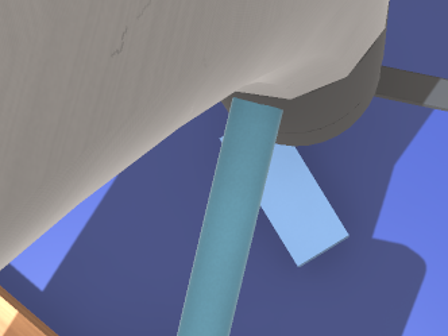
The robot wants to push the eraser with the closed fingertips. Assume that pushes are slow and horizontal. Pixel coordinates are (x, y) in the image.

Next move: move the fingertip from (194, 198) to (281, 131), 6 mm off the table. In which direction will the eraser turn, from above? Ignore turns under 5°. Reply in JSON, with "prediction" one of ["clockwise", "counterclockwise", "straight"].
{"prediction": "clockwise"}
